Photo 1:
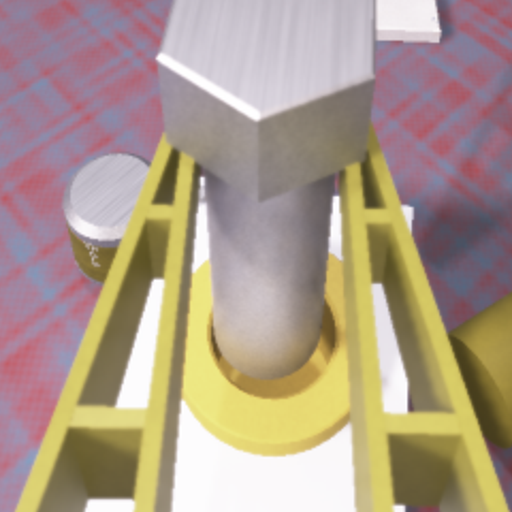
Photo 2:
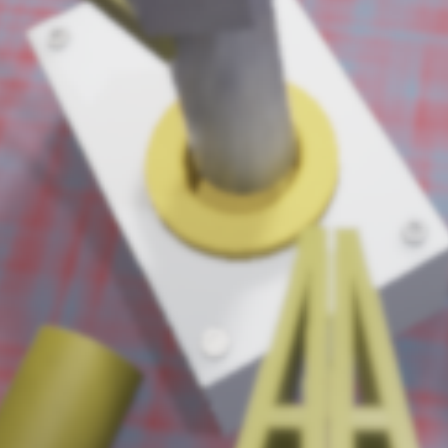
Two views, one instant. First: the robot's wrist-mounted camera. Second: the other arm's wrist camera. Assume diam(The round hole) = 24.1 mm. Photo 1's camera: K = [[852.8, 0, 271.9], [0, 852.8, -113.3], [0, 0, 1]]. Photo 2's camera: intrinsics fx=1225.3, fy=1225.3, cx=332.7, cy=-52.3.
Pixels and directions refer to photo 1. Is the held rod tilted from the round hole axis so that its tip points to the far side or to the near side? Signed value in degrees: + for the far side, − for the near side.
1
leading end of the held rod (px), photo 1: [267, 322]
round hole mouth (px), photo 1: [273, 328]
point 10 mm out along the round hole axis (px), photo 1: [274, 300]
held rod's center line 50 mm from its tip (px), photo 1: [269, 166]
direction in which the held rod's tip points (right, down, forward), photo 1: [-0.01, 0.79, 0.61]
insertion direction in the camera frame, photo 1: [-0.01, 0.81, 0.59]
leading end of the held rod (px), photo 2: [245, 147]
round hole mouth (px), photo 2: [241, 156]
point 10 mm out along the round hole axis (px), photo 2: [236, 133]
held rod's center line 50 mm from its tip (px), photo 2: [214, 10]
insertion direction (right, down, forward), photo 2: [0.03, 0.57, 0.82]
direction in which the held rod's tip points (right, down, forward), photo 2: [0.04, 0.59, 0.81]
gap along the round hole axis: 2.3 mm
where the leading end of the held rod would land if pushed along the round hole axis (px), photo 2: [246, 152]
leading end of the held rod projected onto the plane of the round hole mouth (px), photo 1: [267, 328]

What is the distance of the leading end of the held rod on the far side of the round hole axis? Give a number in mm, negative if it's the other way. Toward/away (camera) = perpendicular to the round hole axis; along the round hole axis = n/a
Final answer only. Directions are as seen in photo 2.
0.5
